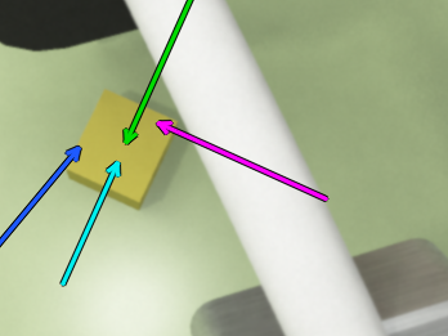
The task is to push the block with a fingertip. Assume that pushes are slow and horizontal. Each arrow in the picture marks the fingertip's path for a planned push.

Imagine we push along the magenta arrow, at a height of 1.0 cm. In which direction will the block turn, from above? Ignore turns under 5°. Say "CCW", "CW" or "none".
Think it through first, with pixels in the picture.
The push goes from (325, 198) to (159, 123).
In the picture, it goes mostly left.
The center of mass is at (122, 150).
The push's line passes above the center of mass.
Pushing left, above the center of mass, turns it counterclockwise.
Answer: CCW
